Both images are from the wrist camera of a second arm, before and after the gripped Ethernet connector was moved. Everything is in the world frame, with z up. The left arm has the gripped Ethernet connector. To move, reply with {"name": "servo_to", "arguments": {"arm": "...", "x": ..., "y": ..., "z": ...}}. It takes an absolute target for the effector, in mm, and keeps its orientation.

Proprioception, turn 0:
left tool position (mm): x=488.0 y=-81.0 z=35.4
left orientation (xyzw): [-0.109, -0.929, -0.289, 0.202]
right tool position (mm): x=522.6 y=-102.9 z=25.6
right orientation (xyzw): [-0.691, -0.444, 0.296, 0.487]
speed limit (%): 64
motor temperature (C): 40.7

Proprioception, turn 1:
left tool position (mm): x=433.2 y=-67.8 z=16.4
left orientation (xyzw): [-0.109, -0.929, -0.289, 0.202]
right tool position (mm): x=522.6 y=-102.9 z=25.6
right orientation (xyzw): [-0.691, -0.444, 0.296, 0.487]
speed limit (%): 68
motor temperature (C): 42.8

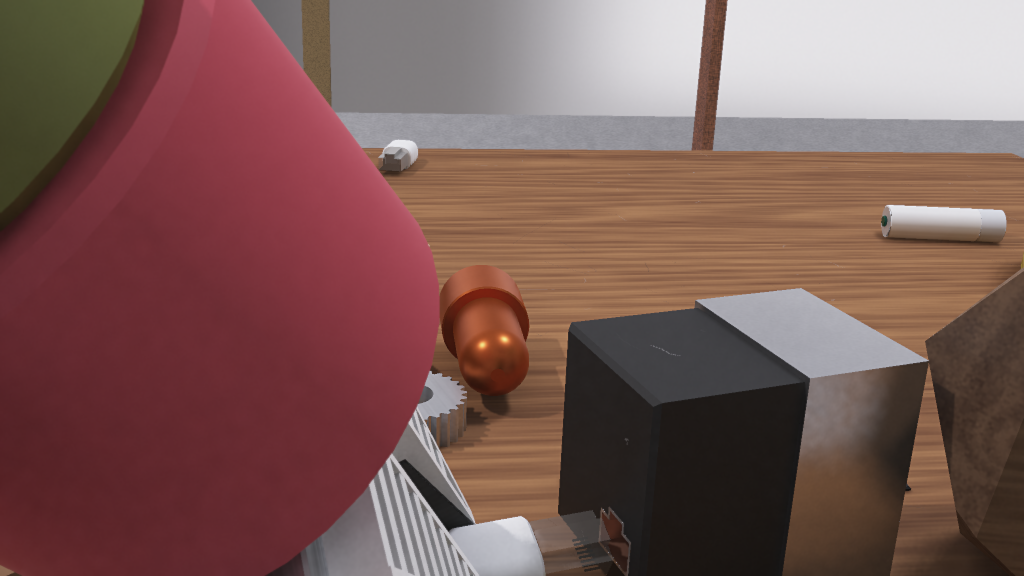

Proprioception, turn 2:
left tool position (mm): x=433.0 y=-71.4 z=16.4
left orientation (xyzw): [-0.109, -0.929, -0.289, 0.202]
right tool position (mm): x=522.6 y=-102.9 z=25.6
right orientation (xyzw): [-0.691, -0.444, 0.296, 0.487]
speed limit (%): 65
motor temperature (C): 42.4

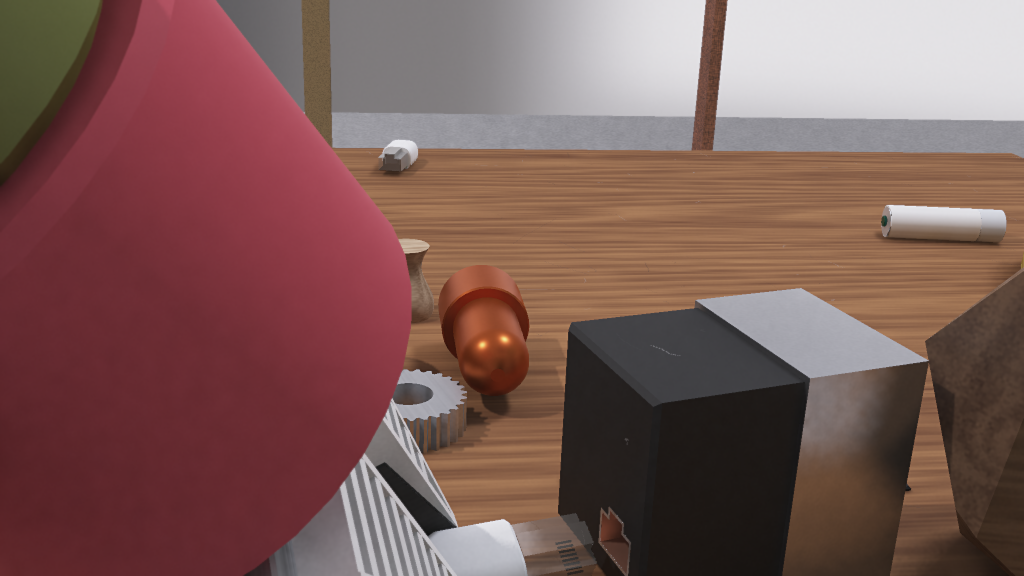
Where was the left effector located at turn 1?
x=433.2 y=-67.8 z=16.4
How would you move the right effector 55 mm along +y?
{"name": "servo_to", "arguments": {"arm": "right", "x": 522.6, "y": -47.9, "z": 25.6}}
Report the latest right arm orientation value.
[-0.691, -0.444, 0.296, 0.487]
